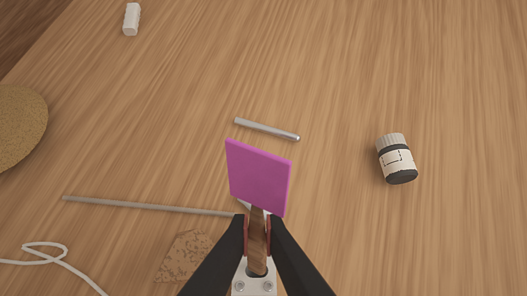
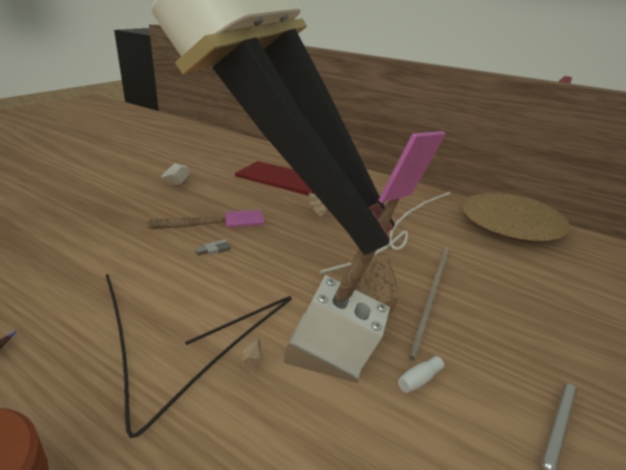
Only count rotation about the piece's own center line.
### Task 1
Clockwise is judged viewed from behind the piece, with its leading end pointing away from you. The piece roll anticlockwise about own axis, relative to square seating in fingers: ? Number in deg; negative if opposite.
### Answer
-27
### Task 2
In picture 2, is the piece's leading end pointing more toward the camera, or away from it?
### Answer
away
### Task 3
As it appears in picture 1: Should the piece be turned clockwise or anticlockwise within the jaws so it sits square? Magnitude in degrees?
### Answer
anticlockwise, 27 degrees
